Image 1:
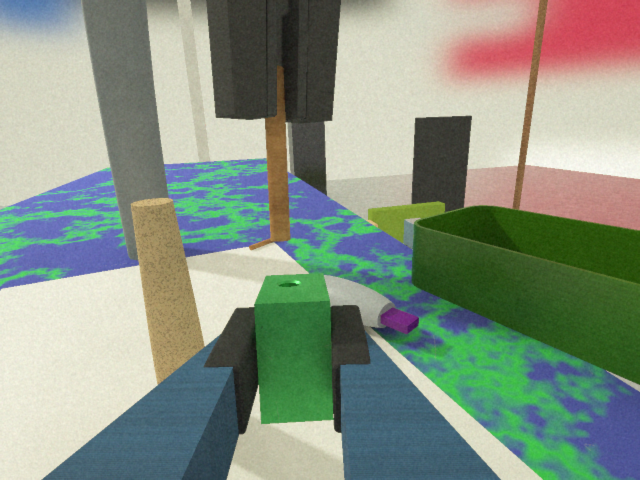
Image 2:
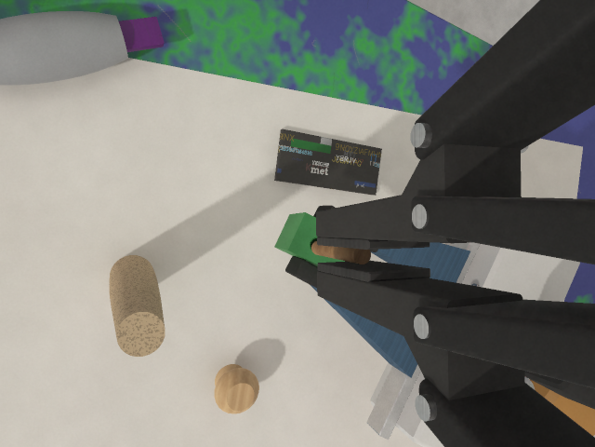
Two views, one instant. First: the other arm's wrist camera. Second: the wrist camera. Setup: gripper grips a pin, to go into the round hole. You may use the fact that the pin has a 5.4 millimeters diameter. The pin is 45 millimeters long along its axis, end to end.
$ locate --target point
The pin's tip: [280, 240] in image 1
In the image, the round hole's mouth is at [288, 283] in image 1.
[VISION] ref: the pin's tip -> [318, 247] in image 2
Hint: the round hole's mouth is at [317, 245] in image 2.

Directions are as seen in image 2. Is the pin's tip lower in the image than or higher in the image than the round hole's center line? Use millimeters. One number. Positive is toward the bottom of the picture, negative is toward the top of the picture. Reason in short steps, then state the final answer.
Tip at [318, 247], round hole at [317, 245]
Gap along the axis ≈ 11.7 mm
Pushed straight in, it lands at [310, 246]
Its miss has a component of 2.5 px toward the bottom of the picture
Scale that way ≈ 2.42 px/mm
Offset = 2.5 / 2.42 = 1.0 mm
=> 1.0
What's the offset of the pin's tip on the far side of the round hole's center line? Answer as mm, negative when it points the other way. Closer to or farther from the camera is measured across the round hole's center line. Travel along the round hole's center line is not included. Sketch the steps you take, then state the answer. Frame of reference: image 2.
Image 2: tip at [318, 247], round hole at [317, 245]
Image 1: tip at [280, 240], round hole at [288, 283]
Let g be the gap along the axis, d the offset away from image 2's camera, and s the offset downward in image 2
s ≈ 1.0 mm
In image 2 it looks 0.4 mm out along the axis: 0.29 g + 0.96 d - 0.01 s = 0.4
In image 1 it looks 12.0 mm out along the axis: 0.97 g - 0.25 d - 0.06 s = 12.0
Solving: g = 11.6 mm, d = -3.1 mm
=> -3.1
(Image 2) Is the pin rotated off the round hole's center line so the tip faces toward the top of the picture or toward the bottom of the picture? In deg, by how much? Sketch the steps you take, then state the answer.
Tip at [318, 247]
30 mm back along its center line: [344, 252]
If it were straight, that would be at [344, 252]
The difference has a component of 0.0 px toward the bottom of the picture
At about 3.13 px/mm, that's 0.0 / 3.13 = 0.0 mm
Its back end leans asin(0.0 / 30) = 0° that way
=> 0°
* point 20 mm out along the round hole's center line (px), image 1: [285, 210]
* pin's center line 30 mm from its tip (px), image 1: [275, 127]
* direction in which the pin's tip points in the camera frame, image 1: [0.03, 0.99, 0.14]
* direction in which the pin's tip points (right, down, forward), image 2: [-0.24, 0.01, 0.97]
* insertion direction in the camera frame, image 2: [-0.24, 0.01, 0.97]
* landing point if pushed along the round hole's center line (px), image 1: [282, 281]
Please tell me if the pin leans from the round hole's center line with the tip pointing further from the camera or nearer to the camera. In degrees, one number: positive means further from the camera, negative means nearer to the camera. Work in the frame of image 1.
0
